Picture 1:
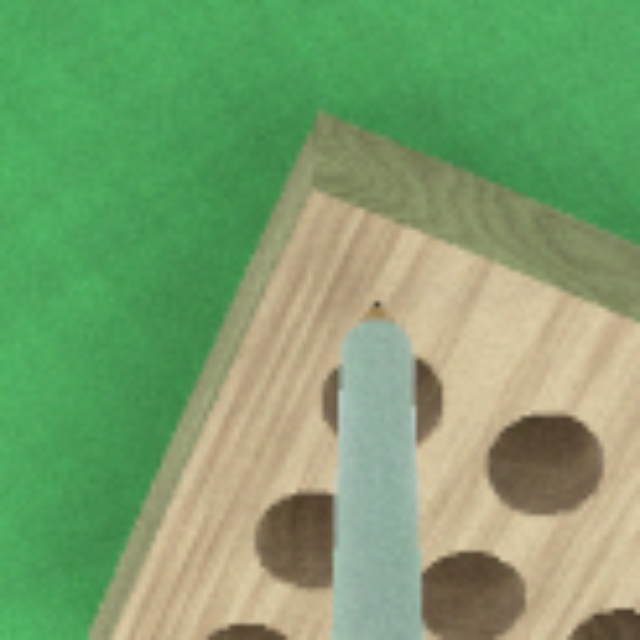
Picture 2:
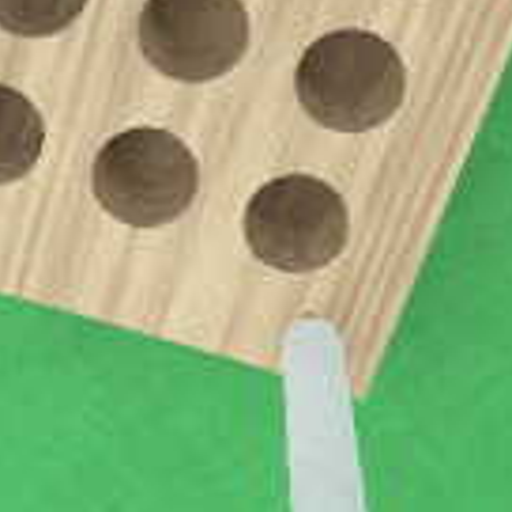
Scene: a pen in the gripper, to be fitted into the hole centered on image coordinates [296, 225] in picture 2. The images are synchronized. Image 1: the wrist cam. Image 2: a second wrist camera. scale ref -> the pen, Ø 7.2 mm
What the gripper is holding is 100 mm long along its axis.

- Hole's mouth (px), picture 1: x=382, y=402
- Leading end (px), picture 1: x=376, y=305
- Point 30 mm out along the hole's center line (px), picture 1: x=383, y=552
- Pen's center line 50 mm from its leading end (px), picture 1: x=377, y=566
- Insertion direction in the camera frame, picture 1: [0.00, -0.65, 0.76]
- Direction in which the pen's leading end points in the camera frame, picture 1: [0.00, -0.65, 0.76]
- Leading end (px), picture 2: x=308, y=313
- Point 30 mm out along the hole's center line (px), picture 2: x=305, y=311
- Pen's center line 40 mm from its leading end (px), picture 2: x=323, y=455
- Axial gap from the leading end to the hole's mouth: 0.3 mm
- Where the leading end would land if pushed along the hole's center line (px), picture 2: x=308, y=312
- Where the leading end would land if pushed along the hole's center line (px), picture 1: x=376, y=303
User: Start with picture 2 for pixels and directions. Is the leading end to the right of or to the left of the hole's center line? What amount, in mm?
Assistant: Right, 0.4 mm
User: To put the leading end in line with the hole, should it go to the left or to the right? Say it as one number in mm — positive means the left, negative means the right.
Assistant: +0.4
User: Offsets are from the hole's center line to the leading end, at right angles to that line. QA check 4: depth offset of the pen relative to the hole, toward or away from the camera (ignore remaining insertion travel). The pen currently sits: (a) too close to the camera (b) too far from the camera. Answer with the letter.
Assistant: b
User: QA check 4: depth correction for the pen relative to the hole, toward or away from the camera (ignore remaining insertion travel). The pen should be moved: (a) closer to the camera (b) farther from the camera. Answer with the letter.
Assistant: a
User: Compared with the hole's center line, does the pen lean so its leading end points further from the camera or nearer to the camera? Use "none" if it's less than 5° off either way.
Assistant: none
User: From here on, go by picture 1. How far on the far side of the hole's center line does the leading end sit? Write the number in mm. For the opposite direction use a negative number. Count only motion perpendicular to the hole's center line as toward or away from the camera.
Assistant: -11.9
